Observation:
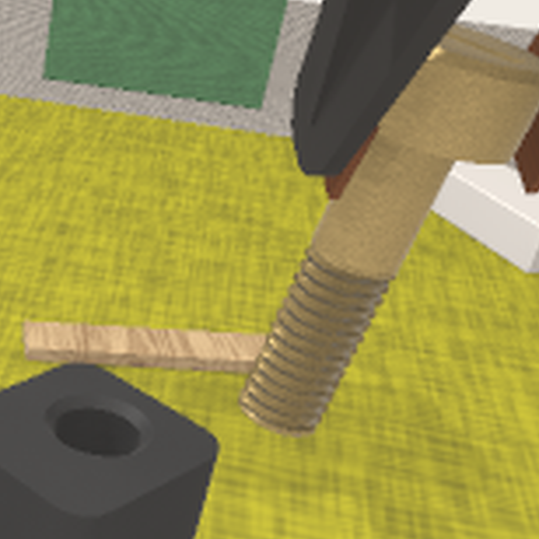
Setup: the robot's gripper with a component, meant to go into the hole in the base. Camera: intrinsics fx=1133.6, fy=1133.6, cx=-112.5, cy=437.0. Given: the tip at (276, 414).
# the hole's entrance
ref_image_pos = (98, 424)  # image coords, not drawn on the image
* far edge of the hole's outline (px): (107, 402)
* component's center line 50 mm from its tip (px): (395, 172)
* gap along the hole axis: 2 mm
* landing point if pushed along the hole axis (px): (272, 424)
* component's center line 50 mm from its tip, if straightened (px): (351, 167)
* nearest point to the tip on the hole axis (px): (100, 413)
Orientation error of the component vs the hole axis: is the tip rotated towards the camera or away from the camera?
towards
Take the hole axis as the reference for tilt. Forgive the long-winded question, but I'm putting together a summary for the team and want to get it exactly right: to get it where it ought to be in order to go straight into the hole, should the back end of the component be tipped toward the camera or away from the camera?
Toward
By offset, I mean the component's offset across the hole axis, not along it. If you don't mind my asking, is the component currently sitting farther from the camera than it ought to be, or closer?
farther
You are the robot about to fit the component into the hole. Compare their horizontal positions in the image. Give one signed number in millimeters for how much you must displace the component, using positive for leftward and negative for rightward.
+32 mm
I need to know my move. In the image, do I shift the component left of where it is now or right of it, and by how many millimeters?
Left of it, 32 mm
